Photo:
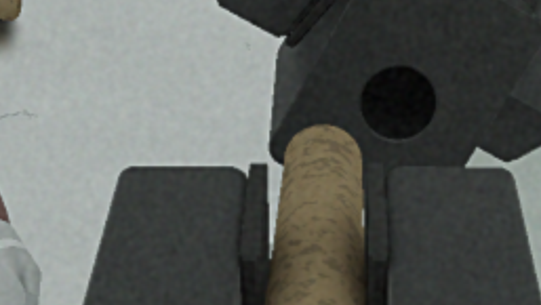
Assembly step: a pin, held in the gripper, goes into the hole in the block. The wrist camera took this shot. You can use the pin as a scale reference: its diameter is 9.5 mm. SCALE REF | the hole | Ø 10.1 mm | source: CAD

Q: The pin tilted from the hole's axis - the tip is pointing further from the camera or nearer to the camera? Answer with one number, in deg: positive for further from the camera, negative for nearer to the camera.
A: -1
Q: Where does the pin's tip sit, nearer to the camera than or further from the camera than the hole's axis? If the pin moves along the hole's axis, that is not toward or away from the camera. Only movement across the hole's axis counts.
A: Further
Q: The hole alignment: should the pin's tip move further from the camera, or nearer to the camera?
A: Nearer
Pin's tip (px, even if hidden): [323, 158]
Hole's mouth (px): [398, 104]
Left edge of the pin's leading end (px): [294, 162]
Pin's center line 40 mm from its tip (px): [316, 292]
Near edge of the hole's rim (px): [393, 67]
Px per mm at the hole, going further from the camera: 7.3
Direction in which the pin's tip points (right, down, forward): [0.00, -0.38, 0.93]
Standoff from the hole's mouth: 14.3 mm
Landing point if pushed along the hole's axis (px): [321, 127]
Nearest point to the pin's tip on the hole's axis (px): [405, 134]
